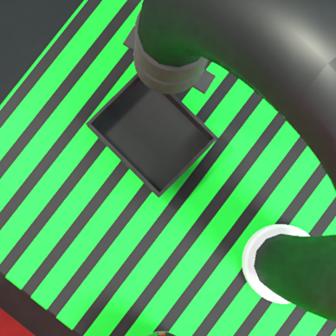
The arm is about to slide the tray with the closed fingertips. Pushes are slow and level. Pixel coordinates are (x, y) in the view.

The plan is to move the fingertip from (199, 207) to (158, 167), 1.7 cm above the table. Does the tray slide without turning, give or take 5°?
No
